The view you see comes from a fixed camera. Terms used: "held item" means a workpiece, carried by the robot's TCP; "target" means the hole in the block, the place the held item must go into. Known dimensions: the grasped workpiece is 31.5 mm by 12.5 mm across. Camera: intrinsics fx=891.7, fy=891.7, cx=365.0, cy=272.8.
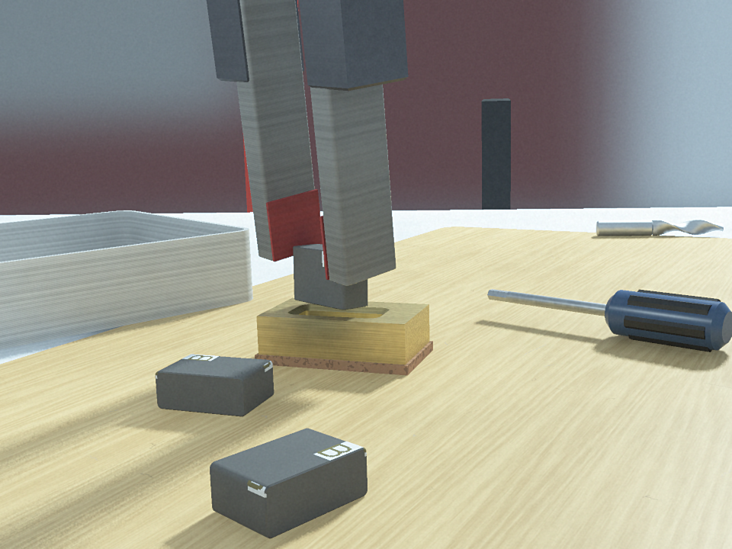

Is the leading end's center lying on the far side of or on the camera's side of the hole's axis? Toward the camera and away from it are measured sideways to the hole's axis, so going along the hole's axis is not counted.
far side
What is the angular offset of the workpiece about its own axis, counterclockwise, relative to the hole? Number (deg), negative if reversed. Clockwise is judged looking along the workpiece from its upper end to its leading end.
-31.0
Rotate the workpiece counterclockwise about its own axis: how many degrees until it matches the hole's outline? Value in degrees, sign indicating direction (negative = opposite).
31.0
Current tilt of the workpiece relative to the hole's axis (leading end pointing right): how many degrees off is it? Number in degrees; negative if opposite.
-1.0
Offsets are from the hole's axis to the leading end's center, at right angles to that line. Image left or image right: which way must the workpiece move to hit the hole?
Image right
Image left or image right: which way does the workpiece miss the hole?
Image left
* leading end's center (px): (330, 303)
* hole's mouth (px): (338, 311)
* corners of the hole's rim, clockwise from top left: (291, 313), (305, 305), (385, 309), (373, 317)
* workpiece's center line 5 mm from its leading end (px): (330, 289)
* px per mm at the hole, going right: 2.7
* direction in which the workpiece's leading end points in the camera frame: [0.01, 0.99, 0.14]
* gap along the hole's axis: 2.2 mm
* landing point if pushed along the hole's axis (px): (330, 308)
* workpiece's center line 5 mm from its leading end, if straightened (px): (329, 290)
